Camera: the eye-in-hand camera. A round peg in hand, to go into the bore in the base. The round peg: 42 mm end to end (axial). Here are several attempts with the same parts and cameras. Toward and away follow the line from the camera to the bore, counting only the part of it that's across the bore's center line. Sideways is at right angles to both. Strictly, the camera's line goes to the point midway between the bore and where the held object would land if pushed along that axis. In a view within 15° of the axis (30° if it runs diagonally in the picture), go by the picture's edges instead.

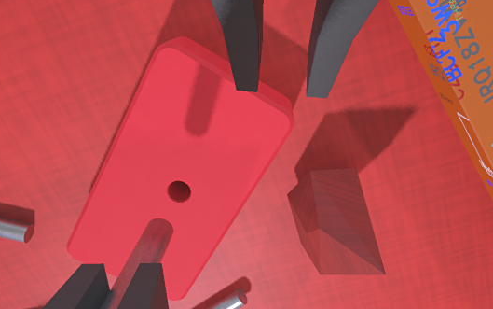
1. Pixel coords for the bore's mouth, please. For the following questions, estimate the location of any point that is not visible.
(179, 191)

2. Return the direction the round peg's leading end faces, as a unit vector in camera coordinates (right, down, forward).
[-0.02, -0.42, 0.91]

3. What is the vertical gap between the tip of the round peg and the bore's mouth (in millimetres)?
26

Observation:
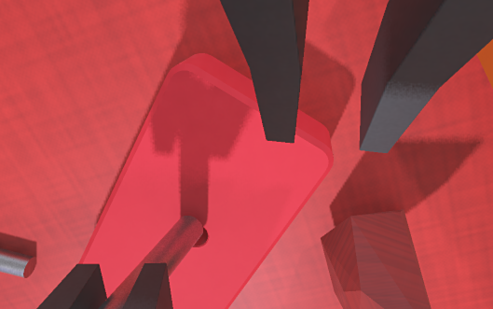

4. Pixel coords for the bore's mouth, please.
(194, 235)

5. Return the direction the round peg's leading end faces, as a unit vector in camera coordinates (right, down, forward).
[0.27, -0.45, 0.85]

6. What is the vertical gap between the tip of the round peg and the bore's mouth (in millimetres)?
2

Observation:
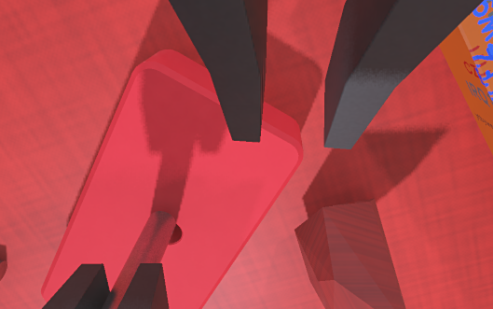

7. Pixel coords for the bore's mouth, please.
(168, 232)

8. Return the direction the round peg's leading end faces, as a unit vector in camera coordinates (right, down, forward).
[0.01, -0.50, 0.86]

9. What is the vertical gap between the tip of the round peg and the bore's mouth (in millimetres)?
1

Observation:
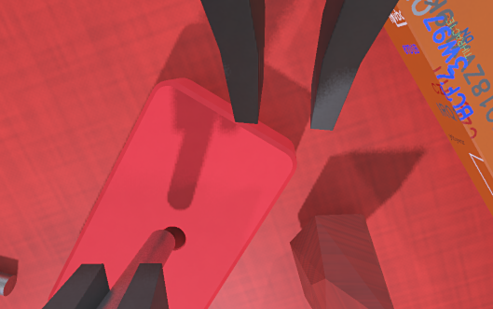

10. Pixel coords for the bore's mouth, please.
(173, 238)

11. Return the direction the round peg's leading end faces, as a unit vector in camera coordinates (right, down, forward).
[-0.01, -0.29, 0.96]

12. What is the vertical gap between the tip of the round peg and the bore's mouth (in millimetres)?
11

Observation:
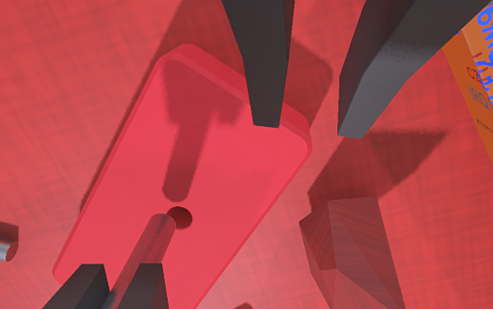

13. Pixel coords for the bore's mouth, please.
(179, 218)

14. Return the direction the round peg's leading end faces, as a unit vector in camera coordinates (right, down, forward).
[0.01, -0.48, 0.88]

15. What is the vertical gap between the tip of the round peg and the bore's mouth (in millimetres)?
8

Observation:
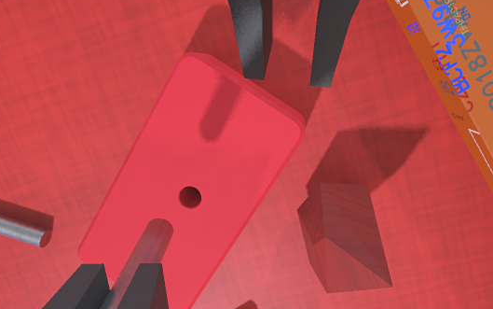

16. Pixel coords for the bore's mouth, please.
(190, 197)

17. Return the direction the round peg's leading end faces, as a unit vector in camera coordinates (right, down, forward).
[-0.02, -0.42, 0.91]

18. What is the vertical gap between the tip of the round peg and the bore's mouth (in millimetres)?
28
